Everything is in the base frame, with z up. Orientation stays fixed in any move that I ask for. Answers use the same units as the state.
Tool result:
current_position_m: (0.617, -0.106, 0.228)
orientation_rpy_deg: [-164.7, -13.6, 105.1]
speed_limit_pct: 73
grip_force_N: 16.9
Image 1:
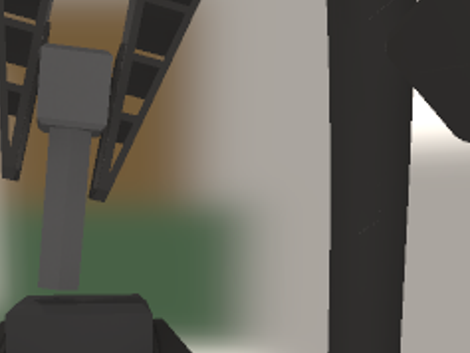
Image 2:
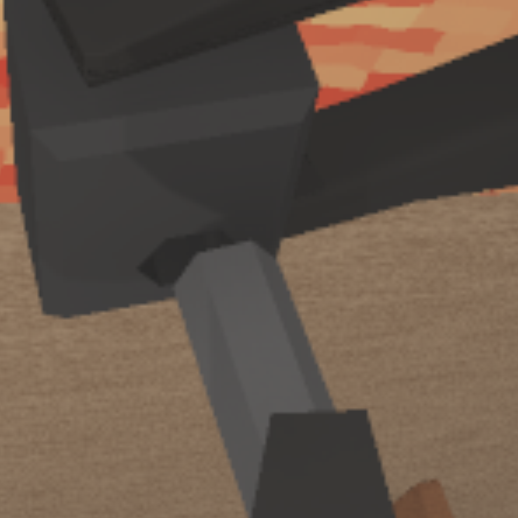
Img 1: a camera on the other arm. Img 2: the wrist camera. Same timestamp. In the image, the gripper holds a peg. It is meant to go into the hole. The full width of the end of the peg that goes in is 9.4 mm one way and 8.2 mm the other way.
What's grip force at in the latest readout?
16.9 N
